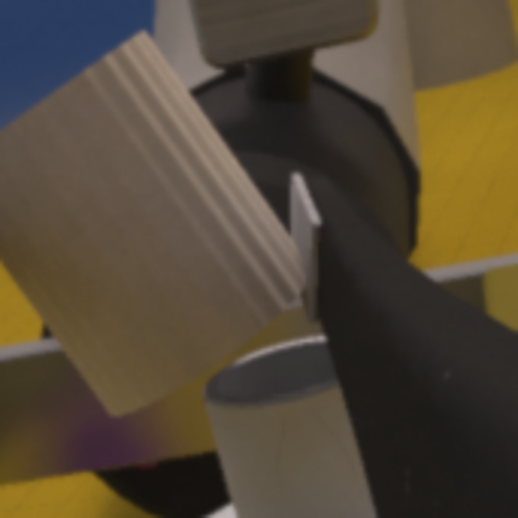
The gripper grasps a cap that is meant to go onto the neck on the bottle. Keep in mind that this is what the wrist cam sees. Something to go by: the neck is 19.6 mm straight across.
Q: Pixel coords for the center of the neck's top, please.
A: [290, 368]
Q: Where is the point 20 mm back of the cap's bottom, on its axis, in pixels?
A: [100, 185]
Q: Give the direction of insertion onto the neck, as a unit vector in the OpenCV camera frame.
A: [0.27, 0.94, 0.19]
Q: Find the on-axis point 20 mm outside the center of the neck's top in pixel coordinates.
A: [243, 190]
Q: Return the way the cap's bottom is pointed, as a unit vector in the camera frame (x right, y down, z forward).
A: [0.58, 0.81, 0.07]
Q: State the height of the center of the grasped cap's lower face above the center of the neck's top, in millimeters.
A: 5.9
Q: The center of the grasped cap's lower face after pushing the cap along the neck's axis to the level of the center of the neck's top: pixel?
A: [225, 393]
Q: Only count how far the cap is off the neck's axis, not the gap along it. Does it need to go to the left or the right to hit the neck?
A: right
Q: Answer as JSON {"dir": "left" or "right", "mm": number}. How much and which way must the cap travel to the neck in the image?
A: {"dir": "right", "mm": 7.4}
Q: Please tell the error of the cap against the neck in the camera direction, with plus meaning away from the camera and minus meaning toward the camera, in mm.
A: -2.7 mm
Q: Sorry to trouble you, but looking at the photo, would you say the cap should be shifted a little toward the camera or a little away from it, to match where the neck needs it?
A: away
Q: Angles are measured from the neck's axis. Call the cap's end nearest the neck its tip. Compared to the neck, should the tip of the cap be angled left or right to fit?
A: Left.
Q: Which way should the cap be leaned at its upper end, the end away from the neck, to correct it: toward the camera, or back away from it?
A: Toward the camera
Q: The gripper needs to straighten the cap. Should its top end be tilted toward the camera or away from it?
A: toward
